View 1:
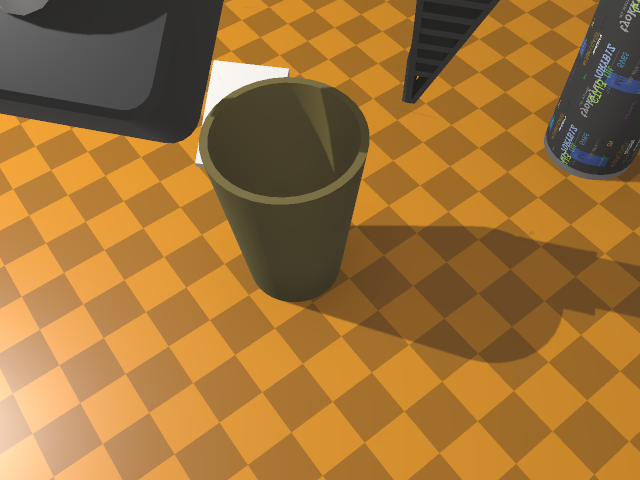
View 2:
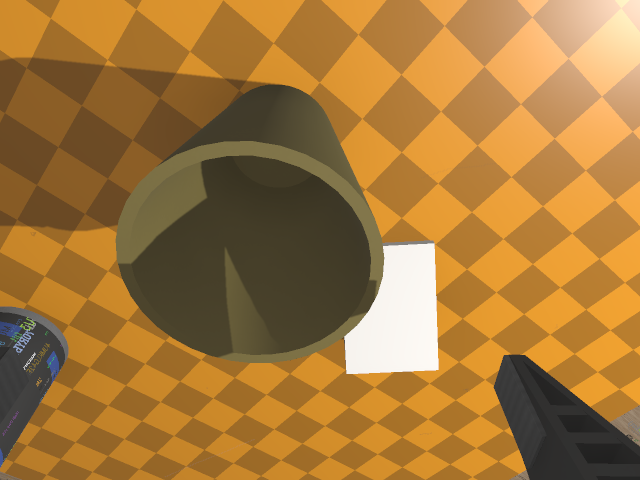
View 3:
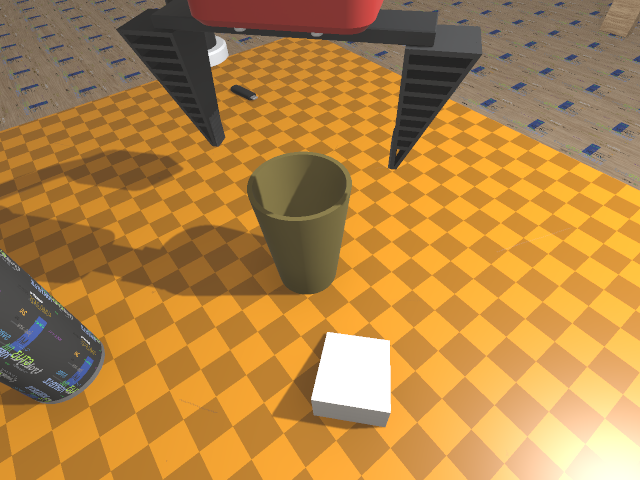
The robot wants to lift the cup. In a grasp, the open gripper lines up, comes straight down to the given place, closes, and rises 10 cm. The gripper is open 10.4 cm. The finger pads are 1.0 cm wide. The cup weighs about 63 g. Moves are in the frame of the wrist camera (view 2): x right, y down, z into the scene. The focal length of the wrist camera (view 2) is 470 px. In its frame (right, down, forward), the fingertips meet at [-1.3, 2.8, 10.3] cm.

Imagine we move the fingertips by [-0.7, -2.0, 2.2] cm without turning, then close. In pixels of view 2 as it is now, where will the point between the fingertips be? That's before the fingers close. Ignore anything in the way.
[248, 268]

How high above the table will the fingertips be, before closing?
10.0 cm

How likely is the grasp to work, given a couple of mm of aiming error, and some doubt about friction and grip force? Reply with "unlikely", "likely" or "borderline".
borderline
